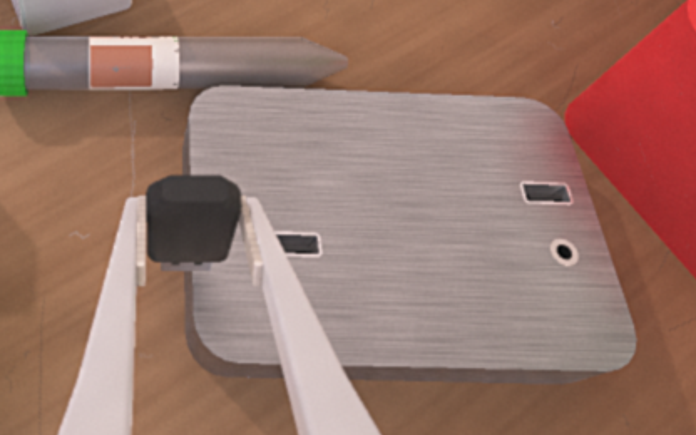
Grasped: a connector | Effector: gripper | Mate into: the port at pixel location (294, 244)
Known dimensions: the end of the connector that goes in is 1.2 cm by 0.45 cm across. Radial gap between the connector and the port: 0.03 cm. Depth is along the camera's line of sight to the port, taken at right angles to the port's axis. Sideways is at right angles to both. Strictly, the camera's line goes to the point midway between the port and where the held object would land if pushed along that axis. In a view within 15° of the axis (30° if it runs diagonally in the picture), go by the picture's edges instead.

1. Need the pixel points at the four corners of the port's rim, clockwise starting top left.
(269, 233), (317, 235), (319, 254), (271, 253)

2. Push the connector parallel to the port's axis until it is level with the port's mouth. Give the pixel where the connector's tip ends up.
(181, 273)

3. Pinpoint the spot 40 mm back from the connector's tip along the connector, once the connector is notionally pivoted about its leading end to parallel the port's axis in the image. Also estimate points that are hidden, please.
(206, 200)

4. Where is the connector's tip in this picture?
(185, 261)

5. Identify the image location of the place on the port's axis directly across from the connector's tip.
(303, 231)

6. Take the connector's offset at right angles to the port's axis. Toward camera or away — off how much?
22.4 mm toward the camera.

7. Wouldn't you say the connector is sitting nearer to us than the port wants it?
Yes

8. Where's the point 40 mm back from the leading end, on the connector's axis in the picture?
(193, 200)

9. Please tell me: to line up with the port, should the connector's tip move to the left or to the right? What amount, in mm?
right, 21.5 mm

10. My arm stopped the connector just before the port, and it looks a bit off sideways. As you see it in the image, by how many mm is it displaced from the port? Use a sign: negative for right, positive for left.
+21.5 mm

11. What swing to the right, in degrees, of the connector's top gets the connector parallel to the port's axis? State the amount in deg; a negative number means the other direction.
3

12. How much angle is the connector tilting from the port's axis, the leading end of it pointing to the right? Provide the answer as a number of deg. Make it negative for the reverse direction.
3

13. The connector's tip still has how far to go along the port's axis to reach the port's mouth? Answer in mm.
9.9 mm
